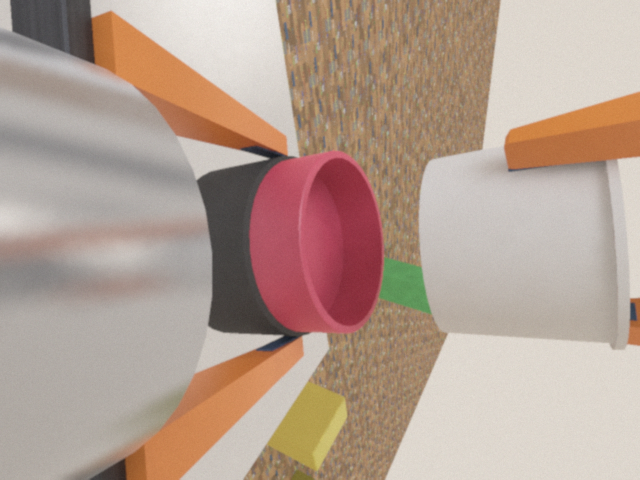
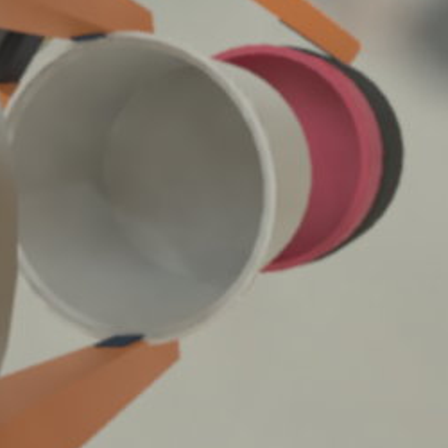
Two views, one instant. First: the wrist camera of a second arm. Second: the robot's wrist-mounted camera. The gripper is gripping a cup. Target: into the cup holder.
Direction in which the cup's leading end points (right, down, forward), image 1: [-0.88, 0.07, 0.47]
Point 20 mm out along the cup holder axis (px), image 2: (229, 162)
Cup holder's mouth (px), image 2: (255, 159)
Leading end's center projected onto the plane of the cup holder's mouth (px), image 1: (348, 251)
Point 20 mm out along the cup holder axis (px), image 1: (407, 236)
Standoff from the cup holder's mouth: 31 mm
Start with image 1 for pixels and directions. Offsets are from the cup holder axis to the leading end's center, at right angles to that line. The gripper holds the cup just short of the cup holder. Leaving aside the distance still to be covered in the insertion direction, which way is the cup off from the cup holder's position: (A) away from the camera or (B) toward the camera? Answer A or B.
B
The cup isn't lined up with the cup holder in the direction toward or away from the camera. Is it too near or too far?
Too near
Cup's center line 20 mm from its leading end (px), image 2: (168, 180)
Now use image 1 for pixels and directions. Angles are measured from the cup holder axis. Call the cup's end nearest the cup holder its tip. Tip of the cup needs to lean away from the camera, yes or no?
Yes
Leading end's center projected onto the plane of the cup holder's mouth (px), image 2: (245, 167)
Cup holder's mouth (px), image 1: (349, 241)
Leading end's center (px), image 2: (201, 172)
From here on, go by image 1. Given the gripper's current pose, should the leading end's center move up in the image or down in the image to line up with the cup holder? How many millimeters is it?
3 mm up
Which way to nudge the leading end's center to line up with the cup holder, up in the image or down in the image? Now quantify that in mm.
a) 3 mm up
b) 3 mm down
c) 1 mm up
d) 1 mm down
a
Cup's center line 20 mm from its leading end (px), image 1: (516, 240)
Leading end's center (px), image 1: (442, 245)
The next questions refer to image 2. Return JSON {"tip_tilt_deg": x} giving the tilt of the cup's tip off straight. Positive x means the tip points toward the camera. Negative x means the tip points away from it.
{"tip_tilt_deg": -2}
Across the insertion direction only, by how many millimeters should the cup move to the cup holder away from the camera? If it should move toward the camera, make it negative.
-3 mm
